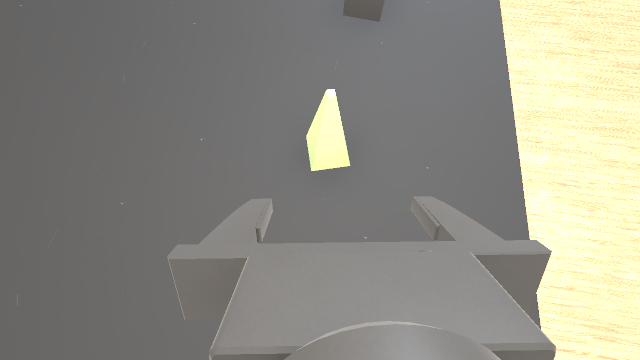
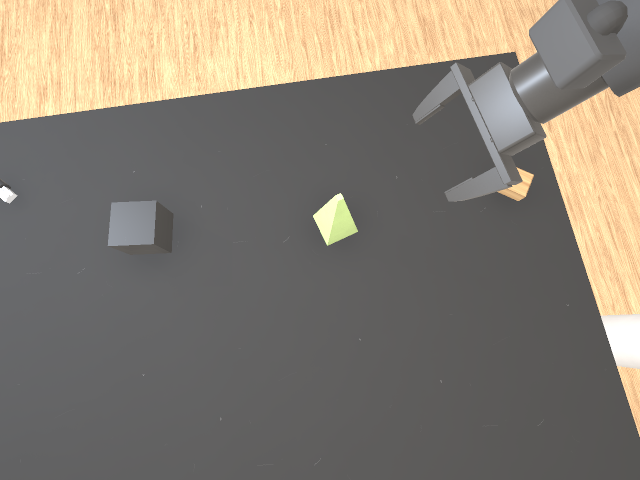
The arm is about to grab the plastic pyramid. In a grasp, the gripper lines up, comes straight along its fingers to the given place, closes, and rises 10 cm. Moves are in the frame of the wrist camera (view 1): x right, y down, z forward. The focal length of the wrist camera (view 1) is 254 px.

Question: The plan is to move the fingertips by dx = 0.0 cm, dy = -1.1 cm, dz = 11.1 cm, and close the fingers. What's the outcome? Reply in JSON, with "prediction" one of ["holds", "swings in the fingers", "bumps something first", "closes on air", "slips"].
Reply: {"prediction": "closes on air"}
